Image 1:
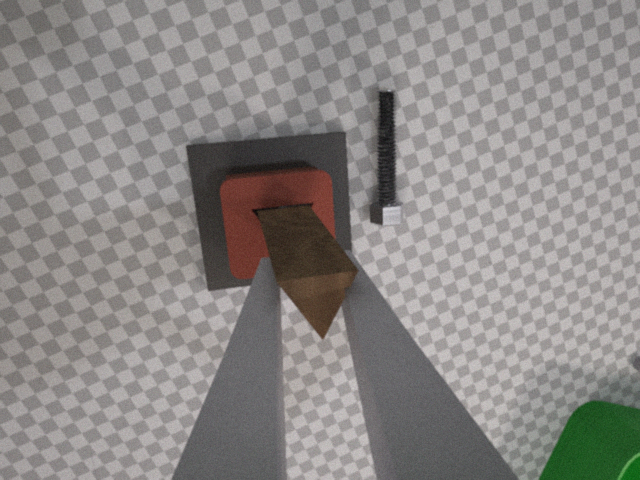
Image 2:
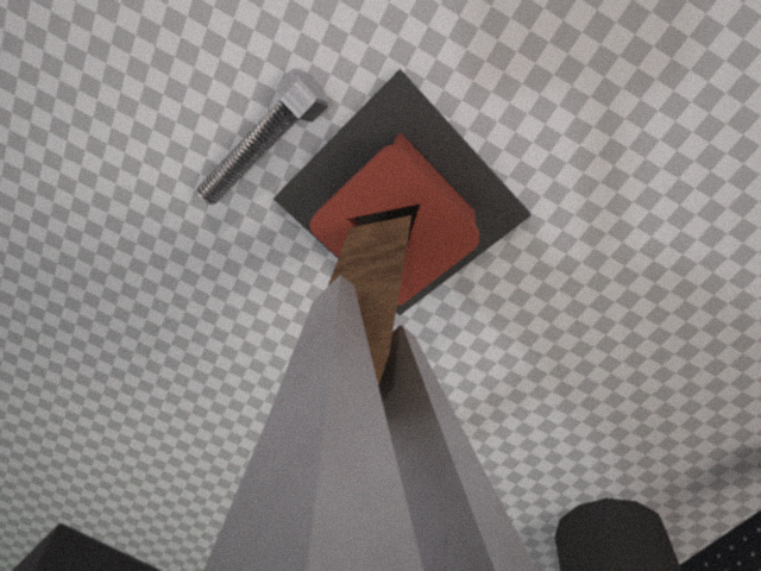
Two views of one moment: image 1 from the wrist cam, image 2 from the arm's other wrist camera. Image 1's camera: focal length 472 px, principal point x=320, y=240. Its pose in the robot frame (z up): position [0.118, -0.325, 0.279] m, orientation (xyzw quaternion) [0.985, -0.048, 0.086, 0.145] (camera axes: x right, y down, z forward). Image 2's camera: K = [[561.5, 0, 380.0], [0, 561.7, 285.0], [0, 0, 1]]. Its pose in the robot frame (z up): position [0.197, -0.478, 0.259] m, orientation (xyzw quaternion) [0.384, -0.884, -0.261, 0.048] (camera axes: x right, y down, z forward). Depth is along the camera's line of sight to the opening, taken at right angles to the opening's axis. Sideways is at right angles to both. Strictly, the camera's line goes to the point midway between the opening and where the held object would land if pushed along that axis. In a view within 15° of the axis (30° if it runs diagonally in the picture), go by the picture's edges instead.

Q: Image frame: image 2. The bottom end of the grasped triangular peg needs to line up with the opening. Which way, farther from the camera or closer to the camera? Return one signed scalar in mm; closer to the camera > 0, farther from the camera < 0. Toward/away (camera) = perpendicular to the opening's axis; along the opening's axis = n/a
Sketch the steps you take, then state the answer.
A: Image 2: tip at x=385, y=238, opening at x=388, y=231
Image 1: tip at x=284, y=222, opening at x=284, y=223
Let g be the gap along the axis, d the offset away from image 2's camera, and s the offset to the right in image 2
s ≈ -0.8 mm
In image 2 it looks 3.2 mm out along the axis: 0.43 g + 0.9 d = 3.2
In image 1 it looks -0.3 mm out along the axis: 0.27 g - 0.93 d + 0.24 s = -0.3
Solving: g = 4.5 mm, d = 1.4 mm
Answer: +1.4
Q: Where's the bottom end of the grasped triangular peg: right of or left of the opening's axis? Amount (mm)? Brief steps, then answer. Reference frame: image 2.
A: Tip at x=385, y=238, opening at x=388, y=231
Gap along the axis ≈ 4.6 mm
Pushed straight in, it lands at x=386, y=233
Its miss has a component of 1.8 px left
Scale that way ≈ 2.27 px/mm
Offset = 1.8 / 2.27 = 0.8 mm
Answer: 0.8 mm left
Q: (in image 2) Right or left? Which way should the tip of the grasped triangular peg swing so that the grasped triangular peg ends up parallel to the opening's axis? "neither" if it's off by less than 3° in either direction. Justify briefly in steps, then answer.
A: Tip at x=385, y=238
50 mm back along its center line: x=370, y=296
If it were straight, that would be at x=369, y=298
The difference has a component of 0.5 px right
At about 2.8 px/mm, that's 0.5 / 2.8 = 0.2 mm
Its rear end leans asin(0.2 / 50) = 0° that way
Answer: neither
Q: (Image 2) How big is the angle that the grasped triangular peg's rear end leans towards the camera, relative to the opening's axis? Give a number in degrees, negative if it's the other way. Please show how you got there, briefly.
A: If it were straight, the grasped triangular peg would be seen about 26° from end-on
It's seen about 25° from end-on
Its rear end leans 26 - 25 = 1° closer to the camera, so its tip points farther from the camera
Answer: +1
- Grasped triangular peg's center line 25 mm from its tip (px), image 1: x=291, y=236
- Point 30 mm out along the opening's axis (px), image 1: x=291, y=239
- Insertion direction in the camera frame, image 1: [-0.18, -0.28, 0.94]
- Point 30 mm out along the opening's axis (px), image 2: x=380, y=263
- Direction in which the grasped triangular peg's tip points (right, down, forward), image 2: [0.11, -0.49, 0.86]
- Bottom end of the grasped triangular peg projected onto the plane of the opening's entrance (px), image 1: x=283, y=220
